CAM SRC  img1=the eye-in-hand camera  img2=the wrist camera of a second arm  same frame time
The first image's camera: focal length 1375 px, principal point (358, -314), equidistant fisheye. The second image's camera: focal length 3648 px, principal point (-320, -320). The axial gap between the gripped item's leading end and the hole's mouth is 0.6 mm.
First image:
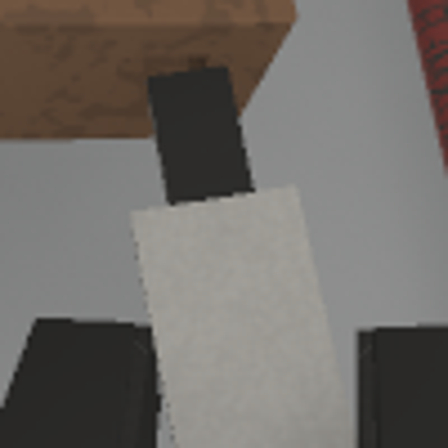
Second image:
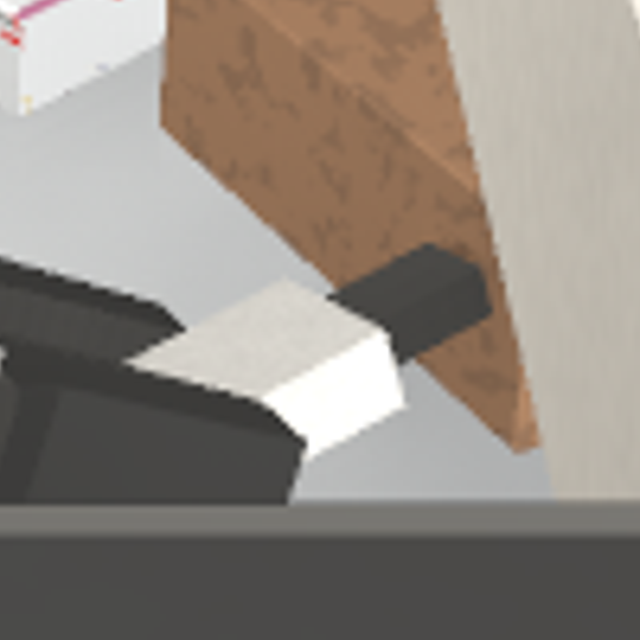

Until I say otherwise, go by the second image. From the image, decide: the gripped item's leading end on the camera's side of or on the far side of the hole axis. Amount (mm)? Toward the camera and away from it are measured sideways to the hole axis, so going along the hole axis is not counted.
camera's side, 1.7 mm

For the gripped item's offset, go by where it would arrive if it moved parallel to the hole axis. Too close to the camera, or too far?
Too close.

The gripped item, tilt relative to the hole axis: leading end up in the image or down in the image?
up

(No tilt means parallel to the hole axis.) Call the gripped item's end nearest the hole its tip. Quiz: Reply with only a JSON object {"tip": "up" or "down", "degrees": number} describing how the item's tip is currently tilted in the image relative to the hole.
{"tip": "up", "degrees": 9.1}

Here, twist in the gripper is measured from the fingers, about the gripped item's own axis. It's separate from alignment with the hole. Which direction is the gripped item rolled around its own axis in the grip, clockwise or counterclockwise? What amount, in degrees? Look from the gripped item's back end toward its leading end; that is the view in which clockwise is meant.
clockwise, 6.2°

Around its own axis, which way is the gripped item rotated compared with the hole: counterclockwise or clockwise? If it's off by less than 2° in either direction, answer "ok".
counterclockwise

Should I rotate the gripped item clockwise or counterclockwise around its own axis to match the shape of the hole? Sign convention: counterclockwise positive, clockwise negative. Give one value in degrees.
-15.9

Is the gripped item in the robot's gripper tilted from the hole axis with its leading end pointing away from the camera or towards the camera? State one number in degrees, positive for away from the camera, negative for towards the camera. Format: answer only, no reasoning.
-5.5

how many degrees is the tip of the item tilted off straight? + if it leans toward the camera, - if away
+5.5°
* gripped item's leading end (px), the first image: (186, 78)
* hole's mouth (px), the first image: (159, 72)
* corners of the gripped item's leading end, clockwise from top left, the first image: (145, 76), (227, 63), (225, 79), (146, 92)
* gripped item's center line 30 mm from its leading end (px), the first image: (258, 426)
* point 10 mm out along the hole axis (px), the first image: (181, 177)
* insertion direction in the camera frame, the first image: [-0.26, -0.69, 0.67]
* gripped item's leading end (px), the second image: (461, 277)
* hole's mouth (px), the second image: (450, 259)
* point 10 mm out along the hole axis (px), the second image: (346, 292)
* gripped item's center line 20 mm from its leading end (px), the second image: (255, 388)
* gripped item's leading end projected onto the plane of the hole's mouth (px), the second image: (468, 275)
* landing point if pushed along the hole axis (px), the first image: (185, 71)

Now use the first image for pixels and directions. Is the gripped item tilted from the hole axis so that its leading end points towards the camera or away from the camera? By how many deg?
towards, 10.5°
